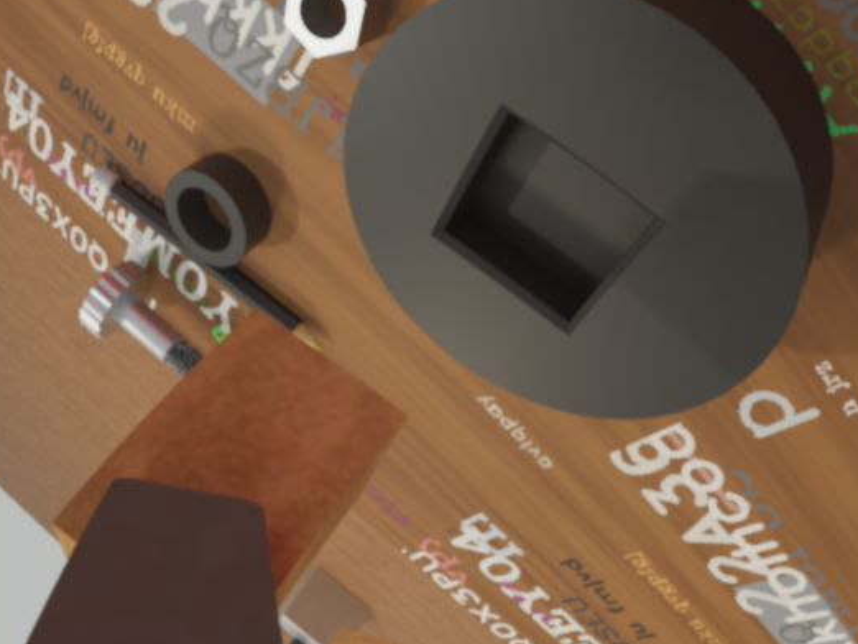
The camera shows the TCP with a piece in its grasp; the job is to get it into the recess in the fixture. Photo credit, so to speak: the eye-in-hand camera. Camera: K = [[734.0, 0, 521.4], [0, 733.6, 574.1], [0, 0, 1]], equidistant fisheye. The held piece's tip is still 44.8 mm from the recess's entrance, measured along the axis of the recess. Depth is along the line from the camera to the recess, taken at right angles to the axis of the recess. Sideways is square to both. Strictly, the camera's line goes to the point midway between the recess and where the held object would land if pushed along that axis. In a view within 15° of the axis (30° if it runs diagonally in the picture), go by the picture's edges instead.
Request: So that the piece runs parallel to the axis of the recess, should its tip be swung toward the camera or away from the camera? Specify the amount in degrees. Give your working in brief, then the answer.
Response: If it were straight, the piece would be seen about 59° from end-on
It's seen about 60° from end-on
Its back end leans 60 - 59 = 1° away from the camera, so its tip points toward the camera
So: 1 degree away
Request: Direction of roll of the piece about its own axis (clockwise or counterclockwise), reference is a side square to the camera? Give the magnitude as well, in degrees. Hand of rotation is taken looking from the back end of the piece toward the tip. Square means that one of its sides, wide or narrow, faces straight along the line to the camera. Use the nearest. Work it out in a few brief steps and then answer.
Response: Across its tip, its midline runs from (244, 359) to (382, 458)
Square to the camera, that would run from (248, 351) to (376, 464)
So it's rolled about 11° counterclockwise
So: 11 degrees counterclockwise
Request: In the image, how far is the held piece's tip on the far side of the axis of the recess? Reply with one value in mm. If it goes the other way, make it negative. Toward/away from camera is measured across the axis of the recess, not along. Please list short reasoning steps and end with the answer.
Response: Tip at (312, 408), recess at (538, 226)
Gap along the axis ≈ 44.8 mm
Pushed straight in, it lands at (463, 255)
Its miss has a component of 72.6 px away from the camera
Scale that way ≈ 4.45 px/mm
Offset = 72.6 / 4.45 = 16.3 mm
So: 16.3
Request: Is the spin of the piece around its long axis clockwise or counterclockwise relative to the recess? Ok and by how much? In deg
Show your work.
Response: Across its tip, its midline runs from (244, 359) to (382, 458)
Matched to the recess, that would run from (244, 360) to (382, 458)
So it's rolled about 1° clockwise
So: 1 degree clockwise
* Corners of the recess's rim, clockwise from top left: (504, 114), (653, 222), (566, 326), (439, 234)
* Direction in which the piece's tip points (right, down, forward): [0.43, -0.76, 0.49]
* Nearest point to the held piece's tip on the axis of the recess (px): (388, 384)
